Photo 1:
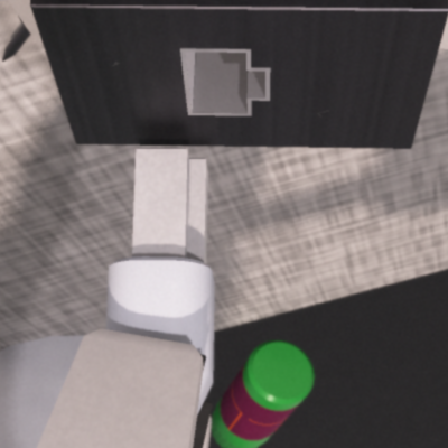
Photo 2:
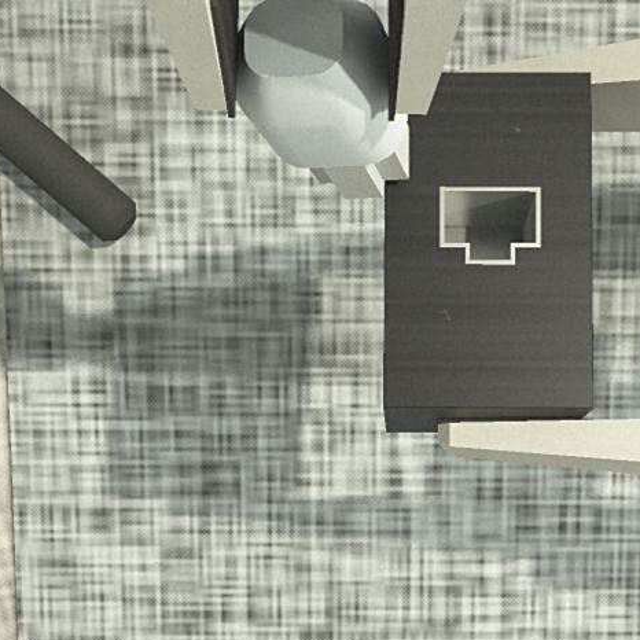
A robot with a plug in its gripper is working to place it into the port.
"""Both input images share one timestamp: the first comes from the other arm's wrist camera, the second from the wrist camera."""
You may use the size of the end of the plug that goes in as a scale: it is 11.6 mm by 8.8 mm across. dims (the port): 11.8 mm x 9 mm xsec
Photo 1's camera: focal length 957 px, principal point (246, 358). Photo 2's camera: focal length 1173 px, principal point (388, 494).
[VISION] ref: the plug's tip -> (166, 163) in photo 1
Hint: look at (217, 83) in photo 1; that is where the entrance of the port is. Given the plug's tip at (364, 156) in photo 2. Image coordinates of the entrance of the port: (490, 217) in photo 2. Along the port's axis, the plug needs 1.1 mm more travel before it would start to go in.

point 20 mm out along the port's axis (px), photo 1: (211, 236)
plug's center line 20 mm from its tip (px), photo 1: (162, 310)
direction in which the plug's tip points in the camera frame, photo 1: [0.01, -0.99, 0.17]
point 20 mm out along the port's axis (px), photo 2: (503, 163)
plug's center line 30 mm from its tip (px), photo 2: (305, 57)
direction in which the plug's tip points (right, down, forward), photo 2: [0.18, 0.06, 0.98]
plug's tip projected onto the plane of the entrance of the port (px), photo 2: (364, 160)
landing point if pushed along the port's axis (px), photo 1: (166, 156)

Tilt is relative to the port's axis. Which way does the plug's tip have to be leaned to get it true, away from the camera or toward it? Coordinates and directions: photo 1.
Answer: Away

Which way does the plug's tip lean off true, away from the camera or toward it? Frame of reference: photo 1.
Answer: Toward

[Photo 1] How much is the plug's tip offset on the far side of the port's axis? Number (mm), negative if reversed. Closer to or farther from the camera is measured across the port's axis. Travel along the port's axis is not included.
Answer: +16.9

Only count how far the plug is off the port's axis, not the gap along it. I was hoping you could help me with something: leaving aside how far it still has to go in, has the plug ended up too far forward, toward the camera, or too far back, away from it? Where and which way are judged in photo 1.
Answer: back

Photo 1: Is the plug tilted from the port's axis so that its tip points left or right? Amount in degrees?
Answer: left, 1.4°

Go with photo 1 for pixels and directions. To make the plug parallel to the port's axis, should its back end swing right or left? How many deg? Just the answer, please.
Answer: left, 1.4°
